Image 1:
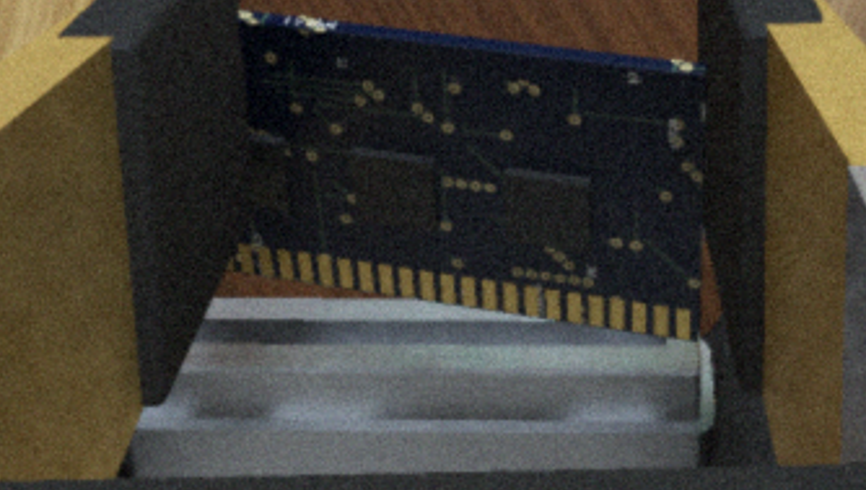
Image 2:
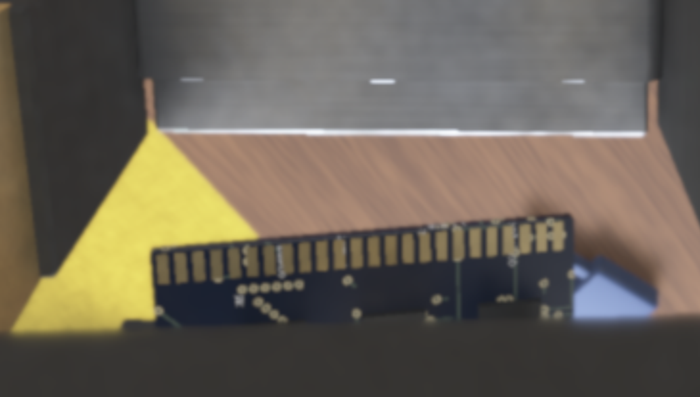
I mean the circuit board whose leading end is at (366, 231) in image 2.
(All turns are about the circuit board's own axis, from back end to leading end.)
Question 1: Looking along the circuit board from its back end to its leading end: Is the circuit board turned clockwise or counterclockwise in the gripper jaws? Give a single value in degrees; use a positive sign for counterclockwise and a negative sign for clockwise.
-14

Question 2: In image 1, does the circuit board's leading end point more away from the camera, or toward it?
Away

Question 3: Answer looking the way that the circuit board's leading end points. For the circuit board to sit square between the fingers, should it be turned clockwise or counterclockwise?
Counterclockwise

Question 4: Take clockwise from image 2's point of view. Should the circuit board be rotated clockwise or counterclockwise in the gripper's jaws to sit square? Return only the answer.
Clockwise
